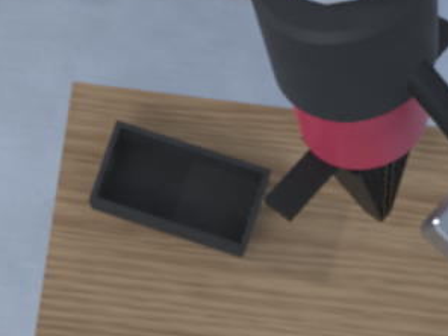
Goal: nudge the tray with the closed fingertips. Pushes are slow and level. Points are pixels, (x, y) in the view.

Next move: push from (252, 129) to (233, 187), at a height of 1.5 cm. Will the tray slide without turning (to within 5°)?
No.
